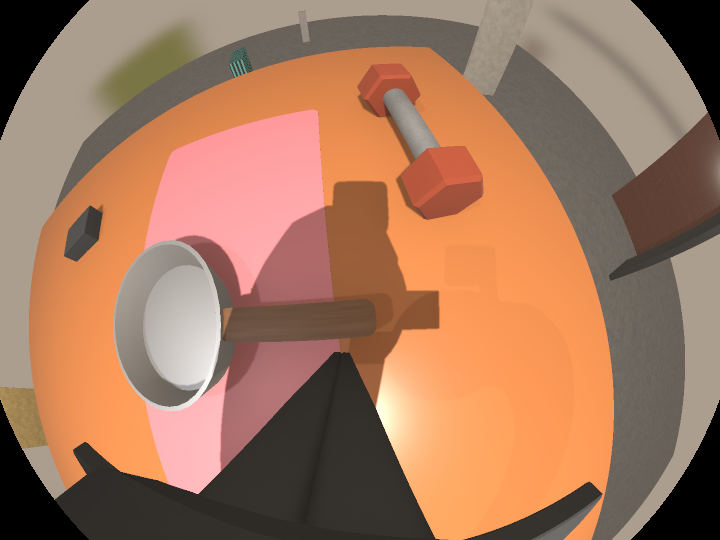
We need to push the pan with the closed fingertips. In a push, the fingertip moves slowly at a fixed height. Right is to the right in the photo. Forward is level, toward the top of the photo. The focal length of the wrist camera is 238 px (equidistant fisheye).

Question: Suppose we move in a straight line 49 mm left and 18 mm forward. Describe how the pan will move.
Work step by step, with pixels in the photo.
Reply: The push goes from [341, 358] to [262, 324].
In the photo, it goes mostly left.
The center of mass is at [180, 326]. Projected to the push's height, it's at [166, 324].
The push's line passes above the center of mass.
Pushing left, above the center of mass, turns it counterclockwise.
Answer: It slides, and turns counterclockwise by about 10° (seen from above).

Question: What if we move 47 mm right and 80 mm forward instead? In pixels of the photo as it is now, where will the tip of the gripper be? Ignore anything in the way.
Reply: [414, 231]

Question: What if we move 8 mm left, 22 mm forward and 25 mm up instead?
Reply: [321, 316]

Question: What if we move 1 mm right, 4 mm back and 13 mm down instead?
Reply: [344, 361]

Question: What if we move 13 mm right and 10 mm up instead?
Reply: [364, 360]

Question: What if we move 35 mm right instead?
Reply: [401, 357]

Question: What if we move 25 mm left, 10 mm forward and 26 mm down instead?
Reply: [309, 339]
